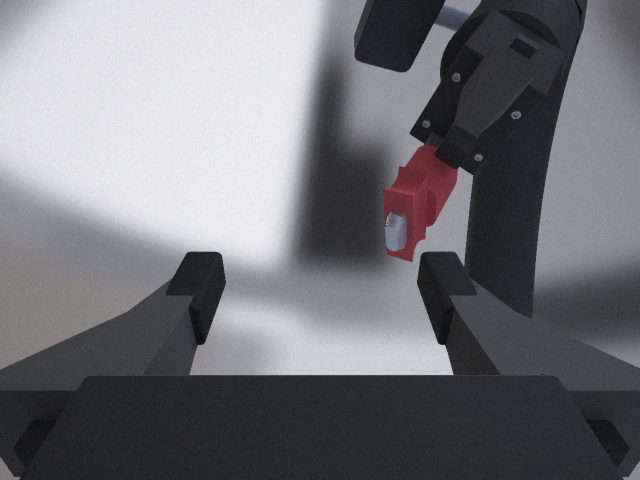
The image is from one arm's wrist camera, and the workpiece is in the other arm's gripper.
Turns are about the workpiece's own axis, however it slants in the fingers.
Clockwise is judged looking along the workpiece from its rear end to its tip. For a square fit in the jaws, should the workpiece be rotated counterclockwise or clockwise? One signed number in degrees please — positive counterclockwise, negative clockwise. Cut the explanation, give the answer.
28
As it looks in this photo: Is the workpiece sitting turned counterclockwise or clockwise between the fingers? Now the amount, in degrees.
counterclockwise, 28°
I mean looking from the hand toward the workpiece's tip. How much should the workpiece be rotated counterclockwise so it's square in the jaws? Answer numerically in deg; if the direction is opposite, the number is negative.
28
